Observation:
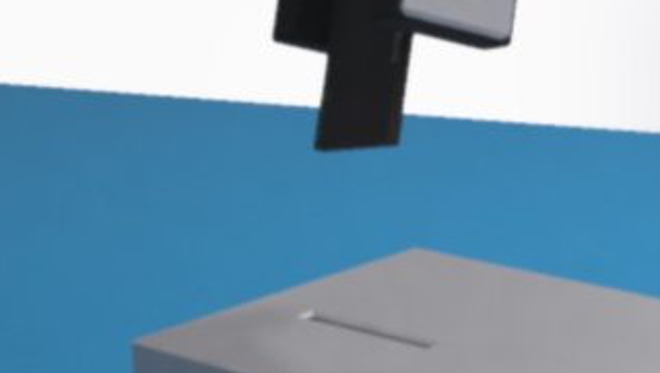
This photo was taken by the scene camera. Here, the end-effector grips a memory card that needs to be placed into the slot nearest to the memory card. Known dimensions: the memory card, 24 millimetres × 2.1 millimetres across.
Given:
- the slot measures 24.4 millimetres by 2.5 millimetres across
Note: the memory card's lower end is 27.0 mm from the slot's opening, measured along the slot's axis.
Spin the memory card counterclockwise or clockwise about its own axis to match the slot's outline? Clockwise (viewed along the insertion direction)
Counterclockwise
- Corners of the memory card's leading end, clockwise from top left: (312, 150), (386, 143), (398, 146), (324, 152)
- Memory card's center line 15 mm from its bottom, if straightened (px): (353, 49)
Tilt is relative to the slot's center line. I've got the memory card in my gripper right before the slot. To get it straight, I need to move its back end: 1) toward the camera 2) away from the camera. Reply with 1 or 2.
1
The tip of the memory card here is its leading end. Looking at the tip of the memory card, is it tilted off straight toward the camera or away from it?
Toward
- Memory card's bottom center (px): (354, 148)
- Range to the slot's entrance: 26.3 cm
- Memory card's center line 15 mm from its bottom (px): (368, 50)
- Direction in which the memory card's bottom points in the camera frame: [-0.13, 0.99, -0.10]
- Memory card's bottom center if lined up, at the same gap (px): (366, 154)
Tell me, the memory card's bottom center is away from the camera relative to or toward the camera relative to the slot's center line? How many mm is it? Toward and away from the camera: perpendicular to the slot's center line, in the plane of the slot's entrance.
Away, 4.6 mm
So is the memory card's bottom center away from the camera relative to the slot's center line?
Yes
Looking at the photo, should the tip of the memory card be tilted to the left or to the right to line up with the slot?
To the right.
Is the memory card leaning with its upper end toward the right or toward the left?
Its upper end is leaning toward the right.
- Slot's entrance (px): (367, 329)
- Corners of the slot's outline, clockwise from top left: (302, 316), (313, 312), (436, 342), (425, 346)
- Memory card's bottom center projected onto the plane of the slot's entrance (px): (355, 320)
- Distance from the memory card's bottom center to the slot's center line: 4.9 mm
